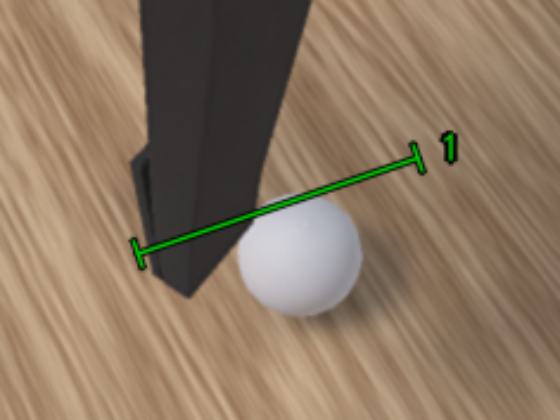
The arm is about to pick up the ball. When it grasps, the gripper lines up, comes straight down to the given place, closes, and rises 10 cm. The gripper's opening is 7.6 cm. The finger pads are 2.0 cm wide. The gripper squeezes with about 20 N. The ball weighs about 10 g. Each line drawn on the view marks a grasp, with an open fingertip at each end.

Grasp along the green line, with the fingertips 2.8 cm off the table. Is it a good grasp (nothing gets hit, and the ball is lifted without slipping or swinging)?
No.
